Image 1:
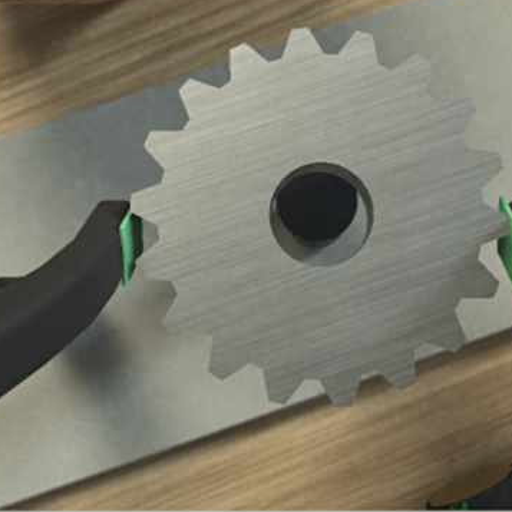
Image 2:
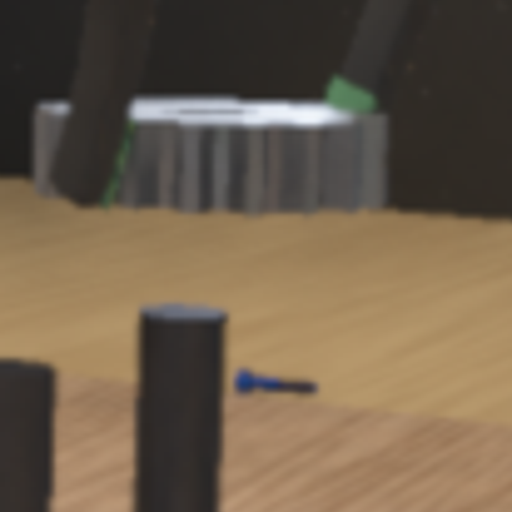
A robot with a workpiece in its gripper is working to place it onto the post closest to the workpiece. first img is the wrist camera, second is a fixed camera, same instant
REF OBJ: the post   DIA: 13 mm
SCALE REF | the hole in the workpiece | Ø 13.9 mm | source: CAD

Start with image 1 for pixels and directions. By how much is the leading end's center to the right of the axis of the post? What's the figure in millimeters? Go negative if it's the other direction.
0

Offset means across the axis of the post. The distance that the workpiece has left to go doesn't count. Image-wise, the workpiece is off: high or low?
Low

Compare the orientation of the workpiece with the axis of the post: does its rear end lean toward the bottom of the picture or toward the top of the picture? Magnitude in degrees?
Up, 1°

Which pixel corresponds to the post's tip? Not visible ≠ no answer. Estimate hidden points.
(317, 200)

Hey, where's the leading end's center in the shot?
(318, 220)

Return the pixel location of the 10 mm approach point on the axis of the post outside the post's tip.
(317, 196)

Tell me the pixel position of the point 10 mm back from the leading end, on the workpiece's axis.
(320, 215)

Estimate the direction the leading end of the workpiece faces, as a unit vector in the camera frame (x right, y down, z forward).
[-0.03, 0.11, 0.99]

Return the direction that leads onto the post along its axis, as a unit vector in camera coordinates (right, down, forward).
[-0.01, 0.09, 1.00]

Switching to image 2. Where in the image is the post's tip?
(182, 311)

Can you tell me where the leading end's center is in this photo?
(207, 197)

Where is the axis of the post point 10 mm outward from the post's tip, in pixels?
(185, 244)

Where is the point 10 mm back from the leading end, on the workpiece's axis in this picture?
(209, 130)

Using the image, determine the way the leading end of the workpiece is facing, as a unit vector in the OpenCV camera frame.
[-0.02, 1.00, 0.09]

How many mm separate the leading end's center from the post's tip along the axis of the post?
17 mm

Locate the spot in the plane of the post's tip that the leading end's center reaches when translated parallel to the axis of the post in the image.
(203, 314)

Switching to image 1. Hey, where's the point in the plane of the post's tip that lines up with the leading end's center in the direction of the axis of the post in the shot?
(318, 224)

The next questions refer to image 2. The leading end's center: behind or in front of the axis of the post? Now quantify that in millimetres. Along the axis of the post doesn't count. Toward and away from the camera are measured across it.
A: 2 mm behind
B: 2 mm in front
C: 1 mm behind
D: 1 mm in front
B

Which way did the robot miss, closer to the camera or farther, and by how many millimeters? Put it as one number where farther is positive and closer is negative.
-2 mm
